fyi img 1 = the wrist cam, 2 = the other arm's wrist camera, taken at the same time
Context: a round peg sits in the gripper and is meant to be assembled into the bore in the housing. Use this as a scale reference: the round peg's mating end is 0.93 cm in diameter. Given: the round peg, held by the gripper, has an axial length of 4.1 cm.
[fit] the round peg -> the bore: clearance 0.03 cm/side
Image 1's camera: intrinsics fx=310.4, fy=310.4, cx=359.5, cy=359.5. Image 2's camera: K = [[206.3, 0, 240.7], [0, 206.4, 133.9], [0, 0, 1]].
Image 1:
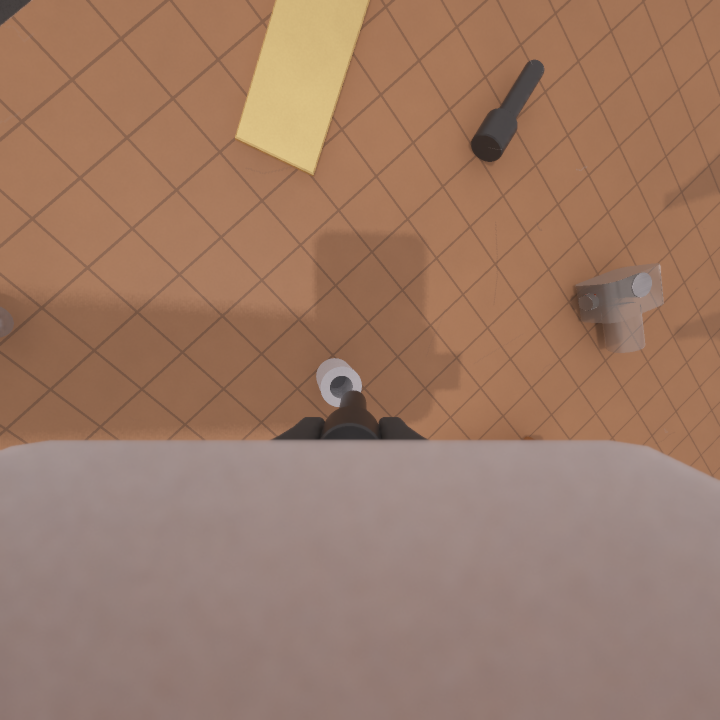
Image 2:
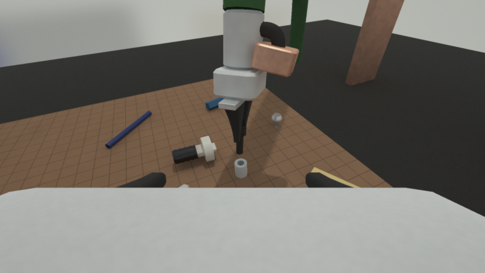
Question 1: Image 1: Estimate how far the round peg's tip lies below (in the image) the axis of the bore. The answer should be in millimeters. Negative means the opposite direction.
0.6
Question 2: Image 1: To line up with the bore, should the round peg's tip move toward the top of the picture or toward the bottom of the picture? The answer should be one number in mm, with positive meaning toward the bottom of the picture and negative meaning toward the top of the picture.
-0.6
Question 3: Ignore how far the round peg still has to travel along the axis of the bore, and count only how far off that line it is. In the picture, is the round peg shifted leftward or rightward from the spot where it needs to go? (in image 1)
It's shifted rightward.
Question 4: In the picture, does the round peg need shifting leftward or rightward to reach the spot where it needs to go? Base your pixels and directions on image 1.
It needs shifting leftward.
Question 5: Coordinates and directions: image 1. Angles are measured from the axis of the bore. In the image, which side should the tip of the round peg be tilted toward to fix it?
Left
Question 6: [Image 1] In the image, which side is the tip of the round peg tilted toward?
Right
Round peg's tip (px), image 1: (353, 402)
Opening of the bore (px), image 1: (341, 387)
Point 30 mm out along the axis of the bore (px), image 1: (355, 409)
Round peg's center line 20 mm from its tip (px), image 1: (351, 422)
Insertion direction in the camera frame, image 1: [-0.22, -0.16, 0.96]
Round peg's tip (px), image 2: (239, 152)
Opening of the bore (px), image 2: (240, 162)
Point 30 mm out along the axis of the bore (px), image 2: (239, 147)
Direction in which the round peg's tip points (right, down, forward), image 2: [-0.03, 0.89, 0.45]
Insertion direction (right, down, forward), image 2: [0.04, 0.78, 0.62]
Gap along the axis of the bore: 20.5 mm
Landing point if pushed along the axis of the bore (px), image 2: (240, 163)
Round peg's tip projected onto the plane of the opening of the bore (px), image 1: (343, 388)
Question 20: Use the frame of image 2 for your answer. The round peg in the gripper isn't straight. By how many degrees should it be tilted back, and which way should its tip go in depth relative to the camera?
12°, tip away from the camera
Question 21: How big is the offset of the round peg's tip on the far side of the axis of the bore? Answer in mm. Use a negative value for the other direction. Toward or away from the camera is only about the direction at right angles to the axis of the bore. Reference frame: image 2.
-0.8
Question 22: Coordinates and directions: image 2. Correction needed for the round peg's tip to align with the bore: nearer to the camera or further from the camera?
Further
